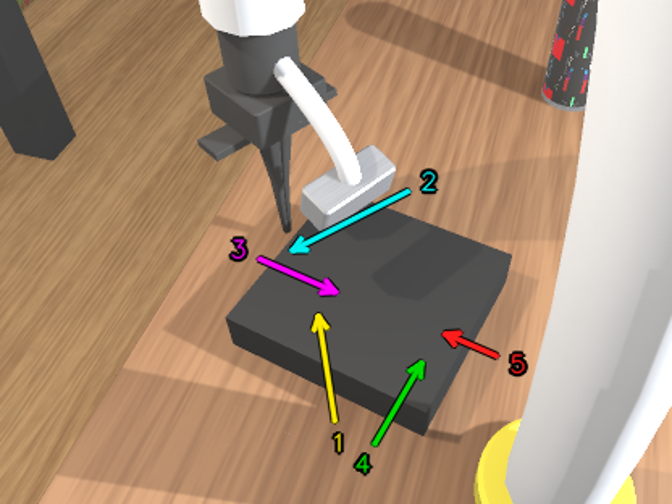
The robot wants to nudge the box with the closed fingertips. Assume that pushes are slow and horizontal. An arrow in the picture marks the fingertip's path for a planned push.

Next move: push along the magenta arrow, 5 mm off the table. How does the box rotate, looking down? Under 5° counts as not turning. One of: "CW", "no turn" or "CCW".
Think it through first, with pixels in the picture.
The push goes from (259, 258) to (335, 291).
In the picture, it goes mostly right.
The center of mass is at (374, 299). Projected to the push's height, it's at (374, 308).
The push's line passes through the center of mass.
Pushing right, through the center of mass, slides it with almost no turn.
Answer: no turn
